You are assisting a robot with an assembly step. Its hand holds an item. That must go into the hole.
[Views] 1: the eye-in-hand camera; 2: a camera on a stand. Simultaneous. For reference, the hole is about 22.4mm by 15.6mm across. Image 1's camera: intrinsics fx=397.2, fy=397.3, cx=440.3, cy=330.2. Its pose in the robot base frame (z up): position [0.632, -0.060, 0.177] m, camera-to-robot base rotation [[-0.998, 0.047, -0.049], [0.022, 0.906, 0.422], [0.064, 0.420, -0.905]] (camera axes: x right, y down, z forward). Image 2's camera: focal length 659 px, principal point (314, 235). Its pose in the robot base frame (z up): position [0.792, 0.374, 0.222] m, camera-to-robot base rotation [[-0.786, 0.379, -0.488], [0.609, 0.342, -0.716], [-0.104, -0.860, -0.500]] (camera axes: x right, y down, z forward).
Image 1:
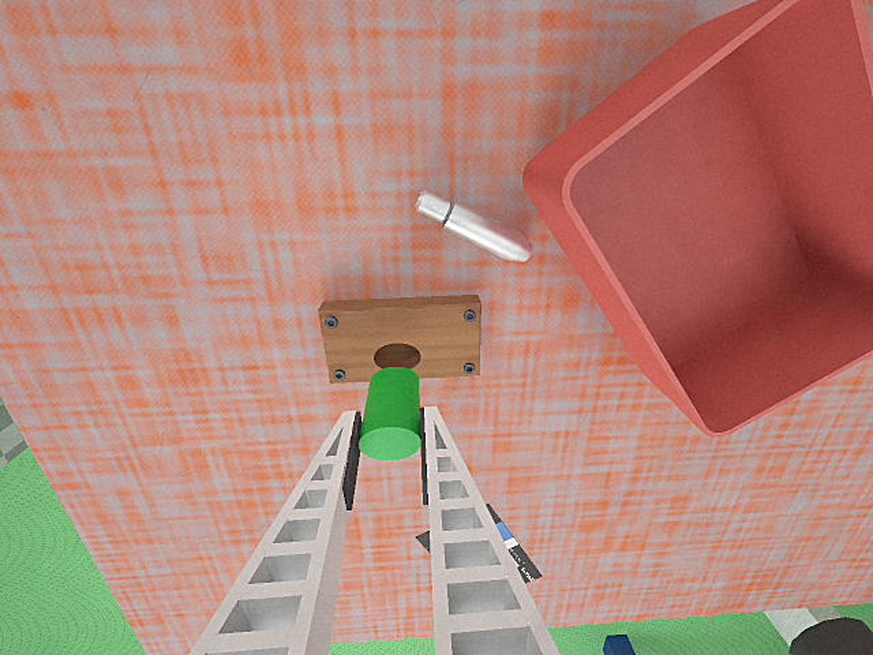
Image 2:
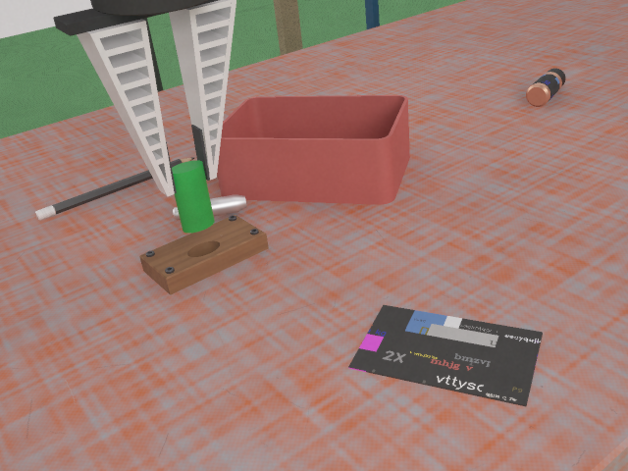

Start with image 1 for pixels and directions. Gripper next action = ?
Move the item 1.8 mm nearer to the camera. Then guide it straight in.
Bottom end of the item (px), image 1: (394, 381)
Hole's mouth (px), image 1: (397, 357)
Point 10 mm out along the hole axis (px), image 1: (396, 368)
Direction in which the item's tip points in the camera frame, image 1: [-0.06, -0.42, 0.91]
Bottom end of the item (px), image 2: (198, 225)
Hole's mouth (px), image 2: (203, 249)
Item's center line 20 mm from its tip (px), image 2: (192, 197)
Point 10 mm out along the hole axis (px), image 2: (200, 235)
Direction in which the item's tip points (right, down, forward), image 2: [0.10, 0.86, 0.50]
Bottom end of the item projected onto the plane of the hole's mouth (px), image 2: (204, 250)
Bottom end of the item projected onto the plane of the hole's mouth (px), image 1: (396, 361)
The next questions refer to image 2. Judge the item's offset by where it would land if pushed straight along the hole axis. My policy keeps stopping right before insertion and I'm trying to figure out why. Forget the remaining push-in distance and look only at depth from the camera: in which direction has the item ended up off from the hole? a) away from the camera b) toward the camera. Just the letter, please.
b
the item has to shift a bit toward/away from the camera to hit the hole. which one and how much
away, 1.9 mm
